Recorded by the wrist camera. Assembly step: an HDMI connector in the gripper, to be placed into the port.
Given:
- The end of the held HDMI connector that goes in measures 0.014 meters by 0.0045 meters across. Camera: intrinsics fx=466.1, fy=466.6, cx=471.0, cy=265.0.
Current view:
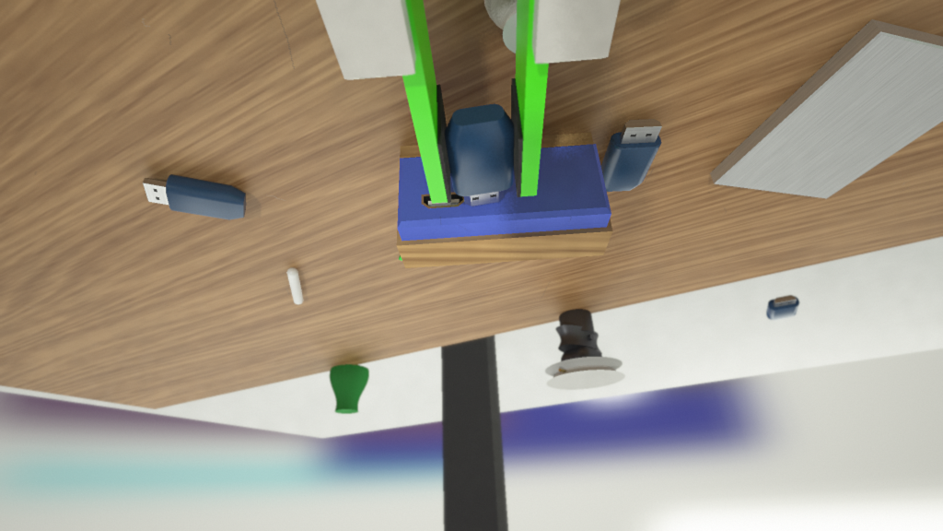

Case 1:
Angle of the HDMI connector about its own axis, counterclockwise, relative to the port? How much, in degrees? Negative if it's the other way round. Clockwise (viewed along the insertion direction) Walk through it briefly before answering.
Across its leading end, its midline runs from [464, 202] to [503, 196]
Matched to the port, that would run from [464, 201] to [503, 198]
So it's rolled about 6° counterclockwise
=> 6
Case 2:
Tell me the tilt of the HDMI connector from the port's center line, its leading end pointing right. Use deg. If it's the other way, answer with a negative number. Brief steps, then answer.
Leading end at [484, 199]
30 mm back along its center line: [479, 138]
If it were straight, that would be at [480, 140]
The difference has a component of 0.7 px left
At about 3.35 px/mm, that's 0.7 / 3.35 = 0.2 mm
Its rear end leans asin(0.2 / 30) = 0° that way
=> 0
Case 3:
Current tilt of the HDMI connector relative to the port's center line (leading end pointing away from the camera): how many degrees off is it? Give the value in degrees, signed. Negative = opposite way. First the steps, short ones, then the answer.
Leading end at [484, 199]
30 mm back along its center line: [479, 138]
If it were straight, that would be at [480, 140]
The difference has a component of 1.6 px away from the camera
At about 2.54 px/mm, that's 1.6 / 2.54 = 0.6 mm
Its rear end leans asin(0.6 / 30) = 1° that way, so its leading end points toward the camera
=> -1
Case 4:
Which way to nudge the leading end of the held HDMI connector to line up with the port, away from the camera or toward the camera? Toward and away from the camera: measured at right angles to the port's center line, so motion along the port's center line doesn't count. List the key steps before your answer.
Leading end at [484, 199], port at [443, 200]
Gap along the axis ≈ 1.5 mm
Pushed straight in, it lands at [484, 202]
Its miss has a component of 6.6 px toward the camera
Scale that way ≈ 2.27 px/mm
Offset = 6.6 / 2.27 = 2.9 mm
=> away
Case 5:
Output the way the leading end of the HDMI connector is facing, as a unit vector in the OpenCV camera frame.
[0.07, 0.48, 0.87]
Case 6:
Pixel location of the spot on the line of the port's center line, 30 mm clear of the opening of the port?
[432, 142]
